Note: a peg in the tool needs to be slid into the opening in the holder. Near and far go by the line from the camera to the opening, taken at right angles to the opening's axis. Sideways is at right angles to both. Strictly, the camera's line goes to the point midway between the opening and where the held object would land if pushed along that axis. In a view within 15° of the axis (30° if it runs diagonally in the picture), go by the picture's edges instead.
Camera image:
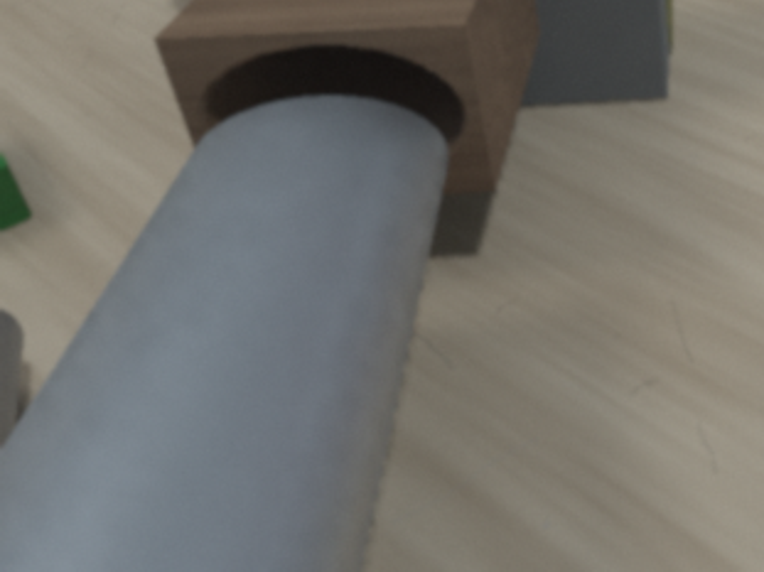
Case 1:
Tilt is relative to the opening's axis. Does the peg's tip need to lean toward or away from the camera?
It needs to lean toward the camera.
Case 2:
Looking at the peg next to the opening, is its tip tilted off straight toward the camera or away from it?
Its tip is tilted off away from the camera.
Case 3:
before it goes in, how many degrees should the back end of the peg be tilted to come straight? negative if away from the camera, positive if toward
-5.9°
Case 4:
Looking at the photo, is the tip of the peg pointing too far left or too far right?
It's pointing too far left.
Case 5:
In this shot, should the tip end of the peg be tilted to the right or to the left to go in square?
It should be tilted to the right.
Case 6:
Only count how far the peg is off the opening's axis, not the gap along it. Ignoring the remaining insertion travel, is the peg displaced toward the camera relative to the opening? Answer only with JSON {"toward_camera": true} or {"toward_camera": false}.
{"toward_camera": false}
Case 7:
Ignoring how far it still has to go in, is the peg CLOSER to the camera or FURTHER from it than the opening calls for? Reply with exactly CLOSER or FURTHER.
FURTHER
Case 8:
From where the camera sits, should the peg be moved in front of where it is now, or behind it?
in front
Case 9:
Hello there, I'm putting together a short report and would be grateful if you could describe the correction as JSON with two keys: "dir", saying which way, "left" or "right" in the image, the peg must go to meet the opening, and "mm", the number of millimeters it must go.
{"dir": "left", "mm": 2}
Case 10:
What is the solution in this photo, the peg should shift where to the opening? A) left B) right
A
